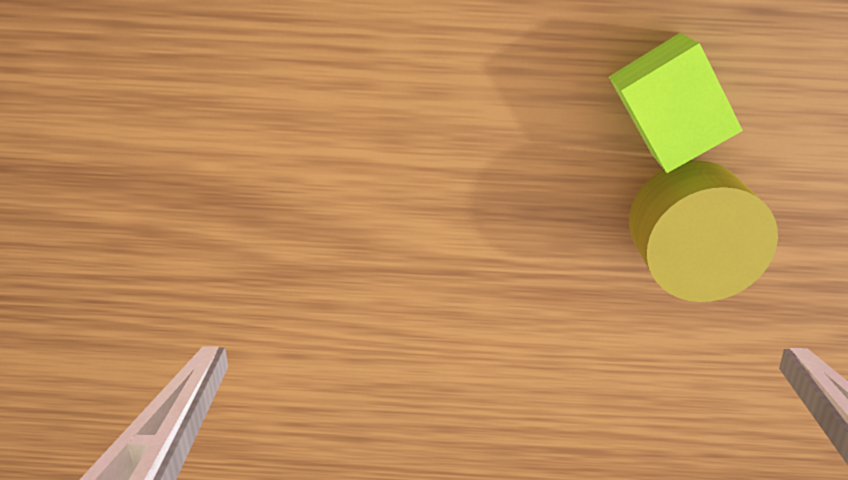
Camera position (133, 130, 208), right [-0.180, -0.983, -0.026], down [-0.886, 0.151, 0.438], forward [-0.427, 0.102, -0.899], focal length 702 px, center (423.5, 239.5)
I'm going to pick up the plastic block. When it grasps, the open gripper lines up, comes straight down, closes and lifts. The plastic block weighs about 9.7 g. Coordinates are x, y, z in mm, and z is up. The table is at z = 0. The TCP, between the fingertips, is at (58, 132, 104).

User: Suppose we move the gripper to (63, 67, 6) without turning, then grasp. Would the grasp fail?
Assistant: No

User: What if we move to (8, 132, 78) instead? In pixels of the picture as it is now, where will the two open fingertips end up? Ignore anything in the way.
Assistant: (318, 463) and (726, 466)

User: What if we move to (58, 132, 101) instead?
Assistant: (231, 347) and (774, 349)

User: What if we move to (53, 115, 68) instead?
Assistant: (348, 274) and (788, 274)
